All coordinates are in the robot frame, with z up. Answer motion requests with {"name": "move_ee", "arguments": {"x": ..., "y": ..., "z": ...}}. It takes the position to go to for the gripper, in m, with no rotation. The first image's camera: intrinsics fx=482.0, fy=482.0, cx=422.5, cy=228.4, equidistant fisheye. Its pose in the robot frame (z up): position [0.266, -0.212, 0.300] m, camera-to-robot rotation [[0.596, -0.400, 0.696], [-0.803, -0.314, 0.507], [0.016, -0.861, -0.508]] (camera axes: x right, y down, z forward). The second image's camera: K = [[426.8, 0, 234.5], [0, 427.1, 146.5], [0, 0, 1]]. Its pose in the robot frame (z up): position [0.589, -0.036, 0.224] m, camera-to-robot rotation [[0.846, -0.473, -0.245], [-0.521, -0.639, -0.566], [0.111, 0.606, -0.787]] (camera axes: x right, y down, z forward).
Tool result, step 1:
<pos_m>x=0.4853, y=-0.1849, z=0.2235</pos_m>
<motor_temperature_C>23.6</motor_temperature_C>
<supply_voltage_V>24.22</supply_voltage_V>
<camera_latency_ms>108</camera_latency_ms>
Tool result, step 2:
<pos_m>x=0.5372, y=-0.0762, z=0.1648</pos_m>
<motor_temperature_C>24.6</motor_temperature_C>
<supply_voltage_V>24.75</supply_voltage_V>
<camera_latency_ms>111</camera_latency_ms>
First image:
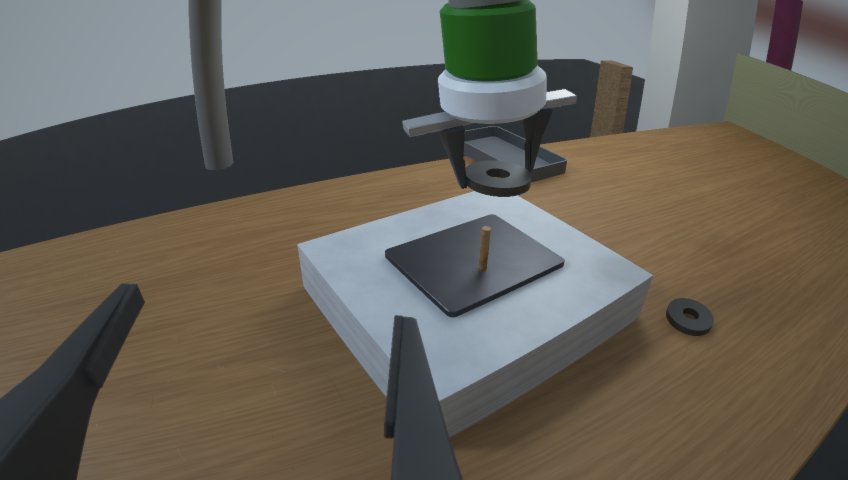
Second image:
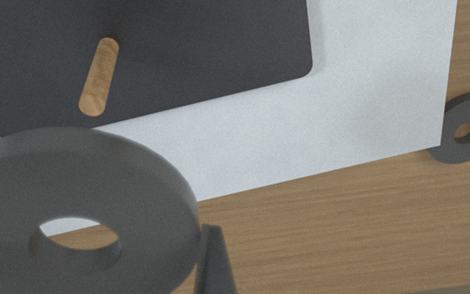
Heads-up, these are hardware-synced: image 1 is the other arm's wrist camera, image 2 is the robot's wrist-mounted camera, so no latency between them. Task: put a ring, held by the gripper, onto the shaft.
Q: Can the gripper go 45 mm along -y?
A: {"name": "move_ee", "arguments": {"x": 0.5372, "y": -0.1212, "z": 0.1648}}
